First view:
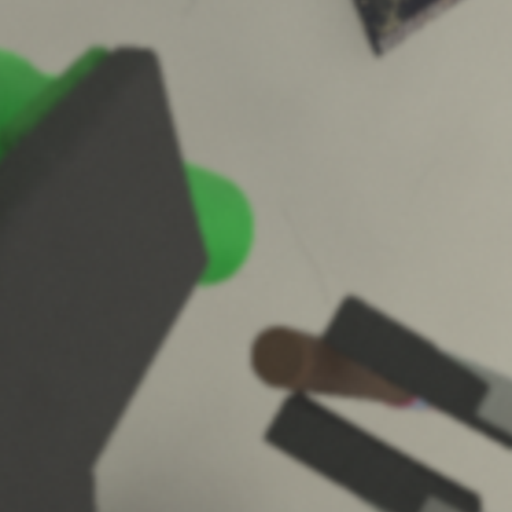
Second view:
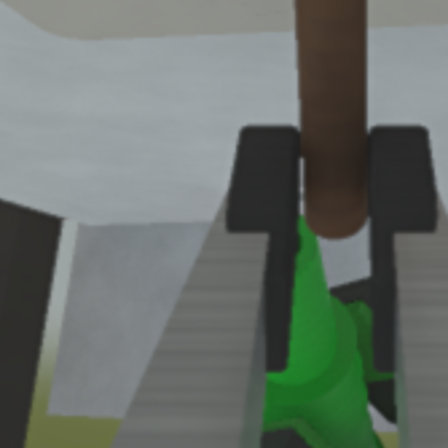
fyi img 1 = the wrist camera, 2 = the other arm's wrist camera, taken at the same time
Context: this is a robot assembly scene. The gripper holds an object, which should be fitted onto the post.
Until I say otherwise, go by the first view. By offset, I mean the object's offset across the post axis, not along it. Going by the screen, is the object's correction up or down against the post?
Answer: The correction is down on the screen.
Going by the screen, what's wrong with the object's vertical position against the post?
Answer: It's high
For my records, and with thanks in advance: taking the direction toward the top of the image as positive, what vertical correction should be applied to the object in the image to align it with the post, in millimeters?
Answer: -11.9 mm
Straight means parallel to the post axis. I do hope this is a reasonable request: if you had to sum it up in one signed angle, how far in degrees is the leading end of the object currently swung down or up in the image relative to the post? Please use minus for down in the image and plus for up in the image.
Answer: +4°
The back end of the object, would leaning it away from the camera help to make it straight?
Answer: No
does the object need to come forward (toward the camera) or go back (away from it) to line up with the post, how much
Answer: forward, 7.2 mm
